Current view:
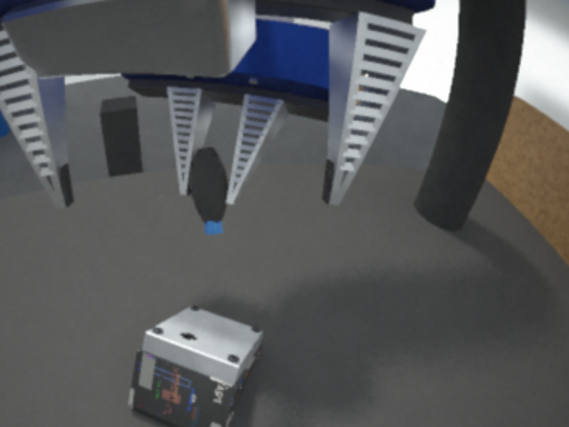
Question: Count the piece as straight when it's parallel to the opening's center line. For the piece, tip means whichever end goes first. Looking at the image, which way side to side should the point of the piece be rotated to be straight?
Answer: Left
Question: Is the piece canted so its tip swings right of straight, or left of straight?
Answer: Right
